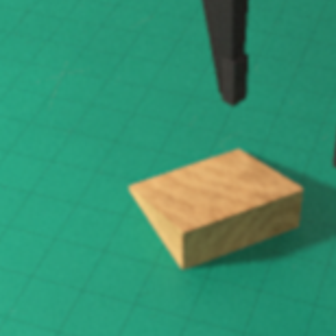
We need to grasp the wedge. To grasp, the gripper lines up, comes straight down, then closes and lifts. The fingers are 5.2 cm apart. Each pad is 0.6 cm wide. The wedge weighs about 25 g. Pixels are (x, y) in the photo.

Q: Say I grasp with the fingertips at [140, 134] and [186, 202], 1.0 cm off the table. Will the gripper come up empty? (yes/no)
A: yes
